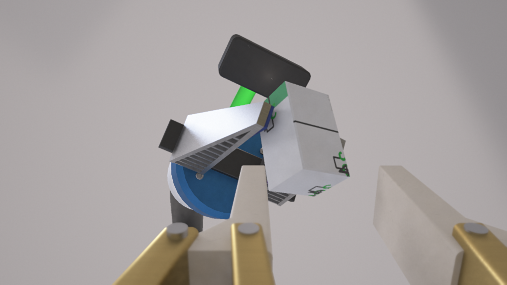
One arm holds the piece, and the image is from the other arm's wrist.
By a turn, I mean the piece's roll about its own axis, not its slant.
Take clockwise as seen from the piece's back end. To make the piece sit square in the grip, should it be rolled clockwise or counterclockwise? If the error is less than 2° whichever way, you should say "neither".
counterclockwise

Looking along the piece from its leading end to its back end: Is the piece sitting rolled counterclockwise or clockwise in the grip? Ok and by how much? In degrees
counterclockwise, 19°

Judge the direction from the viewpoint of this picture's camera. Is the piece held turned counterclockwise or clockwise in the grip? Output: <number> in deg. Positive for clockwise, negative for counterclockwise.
-19
